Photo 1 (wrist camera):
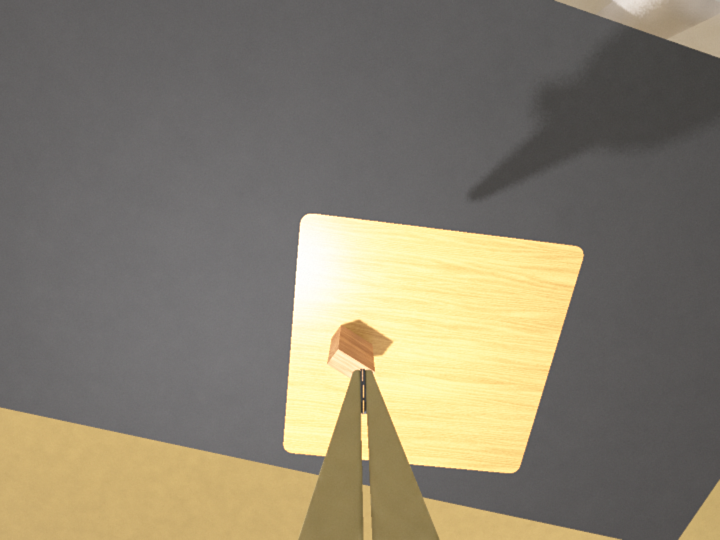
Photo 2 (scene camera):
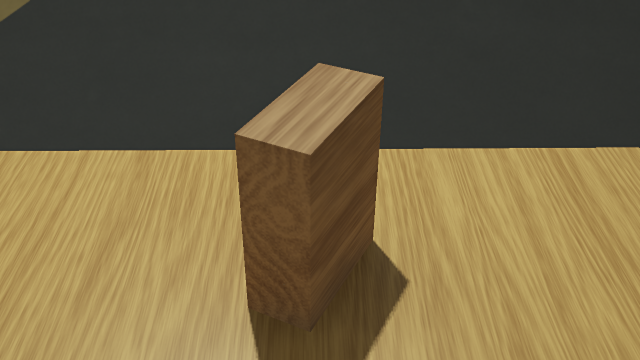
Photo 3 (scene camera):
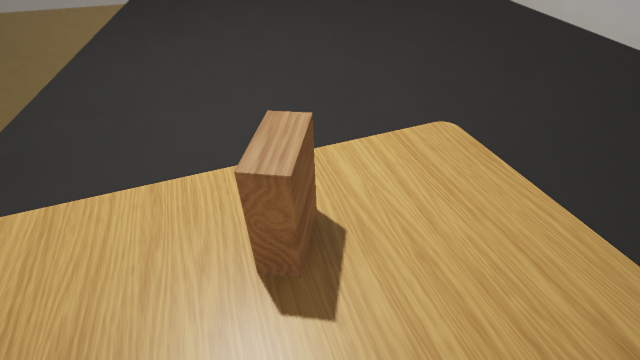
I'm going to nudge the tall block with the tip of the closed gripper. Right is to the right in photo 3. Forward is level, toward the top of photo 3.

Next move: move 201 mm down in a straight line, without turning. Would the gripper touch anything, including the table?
No
